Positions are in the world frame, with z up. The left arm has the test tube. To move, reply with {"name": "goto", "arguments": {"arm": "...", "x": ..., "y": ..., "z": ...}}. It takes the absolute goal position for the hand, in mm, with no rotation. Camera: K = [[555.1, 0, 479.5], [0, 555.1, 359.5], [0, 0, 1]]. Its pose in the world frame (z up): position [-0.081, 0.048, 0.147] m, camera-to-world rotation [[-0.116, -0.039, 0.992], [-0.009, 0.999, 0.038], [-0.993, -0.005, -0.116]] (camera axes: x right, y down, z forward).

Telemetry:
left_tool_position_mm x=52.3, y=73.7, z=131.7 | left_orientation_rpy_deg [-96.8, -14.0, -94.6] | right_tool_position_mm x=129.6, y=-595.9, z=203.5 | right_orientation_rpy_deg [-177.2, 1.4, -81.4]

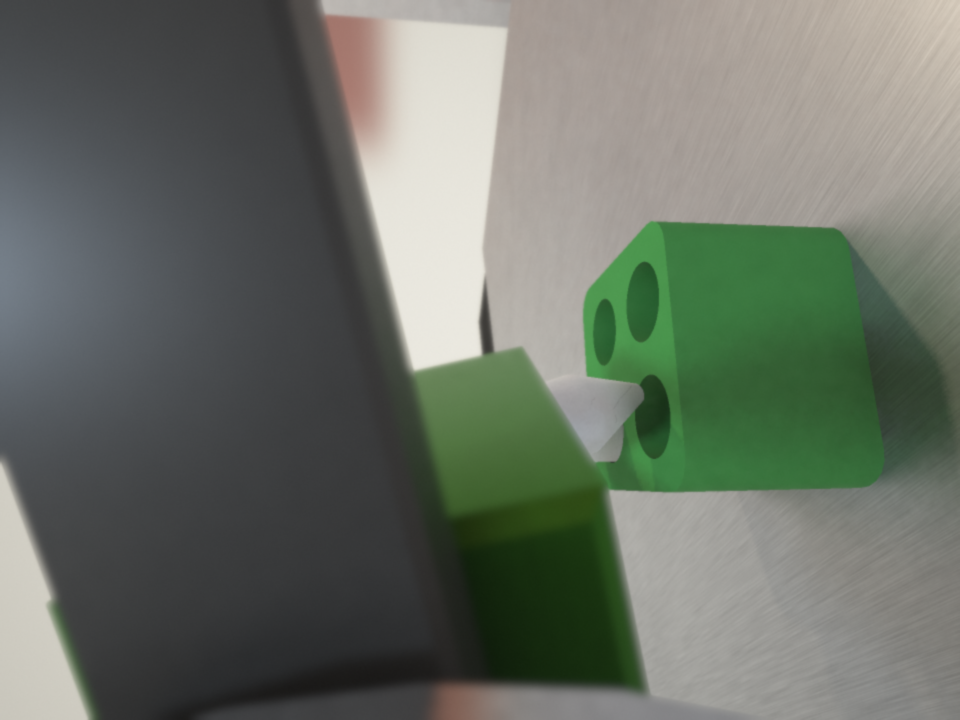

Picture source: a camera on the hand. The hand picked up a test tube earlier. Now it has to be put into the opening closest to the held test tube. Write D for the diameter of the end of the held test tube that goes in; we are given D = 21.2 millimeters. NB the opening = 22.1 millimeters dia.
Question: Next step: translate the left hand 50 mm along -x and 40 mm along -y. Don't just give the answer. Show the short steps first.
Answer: Now at x=52.3, y=73.7, z=131.7
Move by x=-50.0, y=-40.0, z=0.0
x: 52.3 - 50.0 = 2.3
y: 73.7 - 40.0 = 33.7
z: 131.7 + 0.0 = 131.7
Answer: {"name": "goto", "arguments": {"arm": "left", "x": 2.3, "y": 33.7, "z": 131.7}}

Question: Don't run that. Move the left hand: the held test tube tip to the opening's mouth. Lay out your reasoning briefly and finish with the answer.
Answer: Now at x=52.3, y=73.7, z=131.7
Move by x=-4.6, y=5.7, z=-2.0
x: 52.3 - 4.6 = 47.7
y: 73.7 + 5.7 = 79.4
z: 131.7 - 2.0 = 129.7
Answer: {"name": "goto", "arguments": {"arm": "left", "x": 47.7, "y": 79.4, "z": 129.7}}
